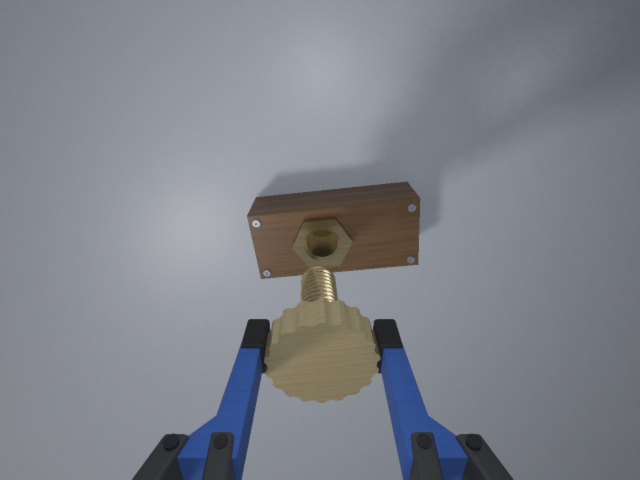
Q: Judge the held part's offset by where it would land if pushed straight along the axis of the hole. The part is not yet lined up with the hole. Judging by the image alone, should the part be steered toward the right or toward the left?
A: Toward the right
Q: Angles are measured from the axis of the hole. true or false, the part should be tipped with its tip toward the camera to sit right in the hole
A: false
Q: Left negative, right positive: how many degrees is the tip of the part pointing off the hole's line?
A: -2°
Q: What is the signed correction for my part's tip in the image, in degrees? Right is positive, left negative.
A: 2°
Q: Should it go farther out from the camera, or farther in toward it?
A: Farther in toward the camera, 4 mm.
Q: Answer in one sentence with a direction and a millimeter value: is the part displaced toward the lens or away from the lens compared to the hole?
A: It is displaced 4 mm away from the lens.
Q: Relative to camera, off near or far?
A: Far
